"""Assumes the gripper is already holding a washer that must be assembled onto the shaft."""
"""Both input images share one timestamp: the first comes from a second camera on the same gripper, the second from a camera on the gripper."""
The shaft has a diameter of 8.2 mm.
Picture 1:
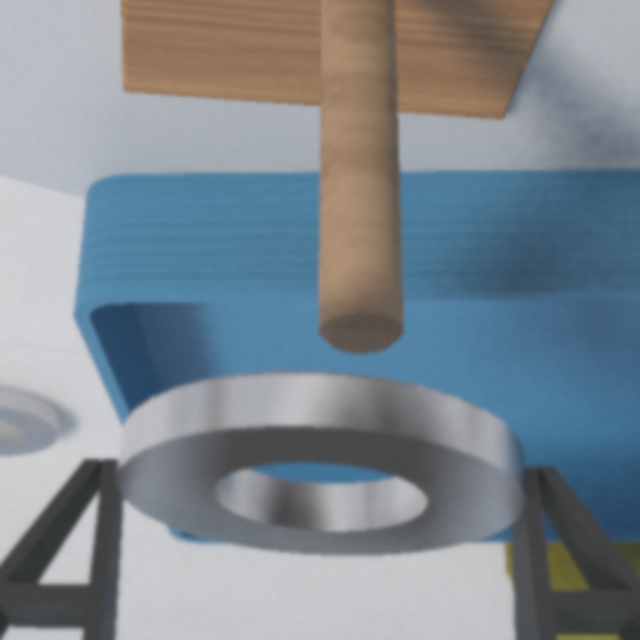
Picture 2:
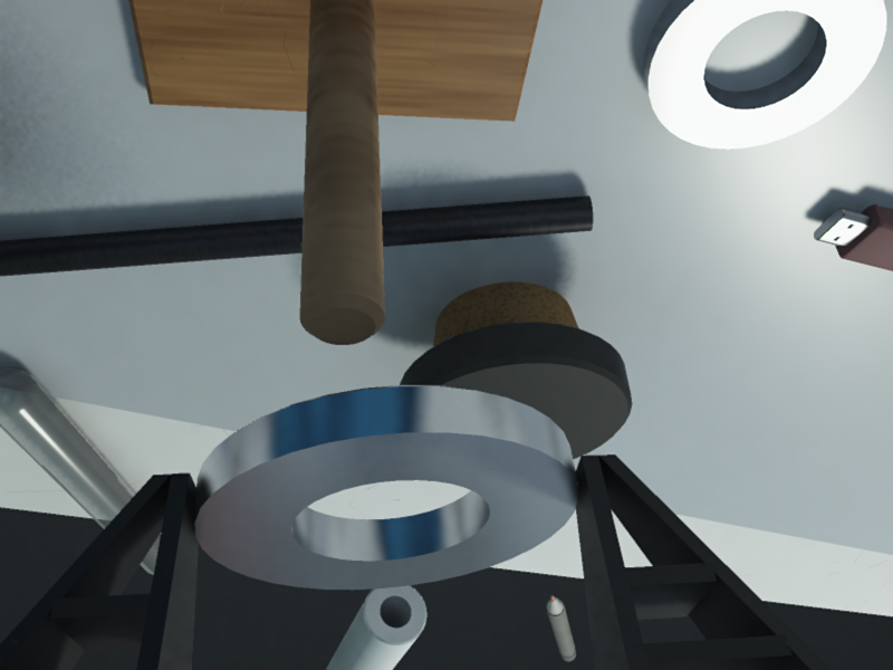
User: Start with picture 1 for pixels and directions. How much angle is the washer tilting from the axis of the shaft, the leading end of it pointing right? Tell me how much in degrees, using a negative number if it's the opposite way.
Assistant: 3
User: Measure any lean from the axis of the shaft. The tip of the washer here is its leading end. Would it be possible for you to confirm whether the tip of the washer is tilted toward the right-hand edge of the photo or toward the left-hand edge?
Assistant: It is tilted toward the right-hand edge.
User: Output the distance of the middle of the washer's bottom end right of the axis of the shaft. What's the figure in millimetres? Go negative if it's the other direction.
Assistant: -4
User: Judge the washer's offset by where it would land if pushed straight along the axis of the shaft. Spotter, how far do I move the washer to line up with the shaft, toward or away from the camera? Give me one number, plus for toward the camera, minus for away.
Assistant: -7 mm
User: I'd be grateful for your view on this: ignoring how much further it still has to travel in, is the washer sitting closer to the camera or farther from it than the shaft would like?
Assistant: closer
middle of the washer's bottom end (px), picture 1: (323, 450)
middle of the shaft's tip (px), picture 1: (361, 340)
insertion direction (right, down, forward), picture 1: [0.00, -0.87, 0.49]
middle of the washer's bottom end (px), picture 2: (388, 480)
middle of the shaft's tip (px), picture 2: (342, 327)
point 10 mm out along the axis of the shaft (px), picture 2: (342, 418)
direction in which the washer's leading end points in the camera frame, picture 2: [-0.12, -0.82, 0.56]
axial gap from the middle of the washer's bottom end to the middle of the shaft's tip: 13 mm
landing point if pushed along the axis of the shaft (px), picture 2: (384, 361)
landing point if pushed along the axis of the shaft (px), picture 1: (323, 311)
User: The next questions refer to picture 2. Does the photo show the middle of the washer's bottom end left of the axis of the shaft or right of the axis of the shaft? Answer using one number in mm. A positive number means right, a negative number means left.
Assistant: 4
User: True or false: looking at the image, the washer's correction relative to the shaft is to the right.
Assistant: False
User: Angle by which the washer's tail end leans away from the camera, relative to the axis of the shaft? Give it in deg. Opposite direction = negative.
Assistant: 0
